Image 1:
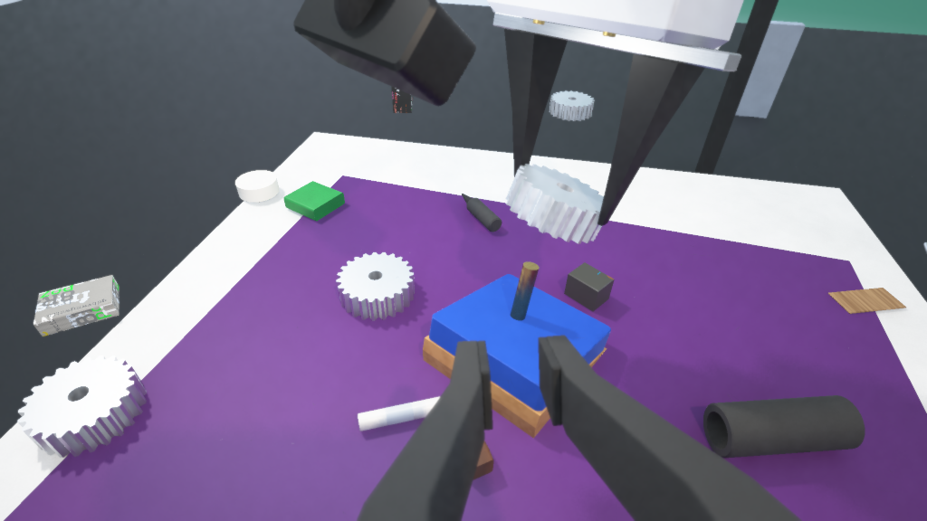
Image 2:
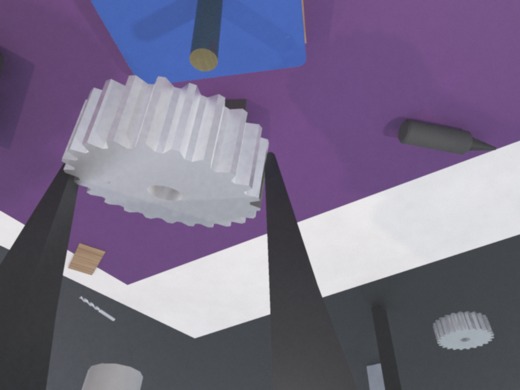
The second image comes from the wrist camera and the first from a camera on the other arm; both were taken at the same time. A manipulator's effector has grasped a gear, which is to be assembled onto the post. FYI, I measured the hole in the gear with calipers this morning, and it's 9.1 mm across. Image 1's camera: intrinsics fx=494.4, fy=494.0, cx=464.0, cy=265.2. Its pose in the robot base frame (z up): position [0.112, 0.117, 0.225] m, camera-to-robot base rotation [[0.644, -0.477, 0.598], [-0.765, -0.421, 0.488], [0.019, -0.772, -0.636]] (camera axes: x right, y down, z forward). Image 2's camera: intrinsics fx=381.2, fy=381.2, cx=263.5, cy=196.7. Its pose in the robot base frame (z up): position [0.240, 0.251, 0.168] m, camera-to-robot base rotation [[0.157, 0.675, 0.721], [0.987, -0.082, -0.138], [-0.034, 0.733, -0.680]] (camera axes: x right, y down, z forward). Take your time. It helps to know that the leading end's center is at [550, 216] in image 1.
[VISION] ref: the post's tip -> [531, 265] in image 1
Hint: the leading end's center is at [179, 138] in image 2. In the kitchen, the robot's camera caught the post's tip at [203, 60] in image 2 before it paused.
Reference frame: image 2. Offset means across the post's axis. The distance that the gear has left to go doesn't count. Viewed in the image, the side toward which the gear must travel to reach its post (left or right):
Right
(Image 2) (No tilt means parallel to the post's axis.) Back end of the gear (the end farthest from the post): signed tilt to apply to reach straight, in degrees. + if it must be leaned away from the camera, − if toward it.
-8°
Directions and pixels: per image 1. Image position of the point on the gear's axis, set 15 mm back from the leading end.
[563, 190]
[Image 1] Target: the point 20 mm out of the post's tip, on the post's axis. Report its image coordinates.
[539, 232]
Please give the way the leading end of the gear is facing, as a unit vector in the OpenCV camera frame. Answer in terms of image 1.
[-0.34, 0.81, 0.49]
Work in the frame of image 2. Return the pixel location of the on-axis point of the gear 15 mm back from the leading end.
[166, 188]
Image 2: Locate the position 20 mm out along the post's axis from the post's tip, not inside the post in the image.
[198, 108]
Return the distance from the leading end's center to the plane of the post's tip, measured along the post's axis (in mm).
31 mm
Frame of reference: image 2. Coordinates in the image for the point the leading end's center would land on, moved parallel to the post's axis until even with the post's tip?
[190, 59]
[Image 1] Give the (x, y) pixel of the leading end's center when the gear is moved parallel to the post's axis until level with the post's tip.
[536, 269]
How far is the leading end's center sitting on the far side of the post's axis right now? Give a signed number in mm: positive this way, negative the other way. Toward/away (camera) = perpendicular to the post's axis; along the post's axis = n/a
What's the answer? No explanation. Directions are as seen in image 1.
-2
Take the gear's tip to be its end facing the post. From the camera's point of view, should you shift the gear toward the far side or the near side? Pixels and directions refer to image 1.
The far side
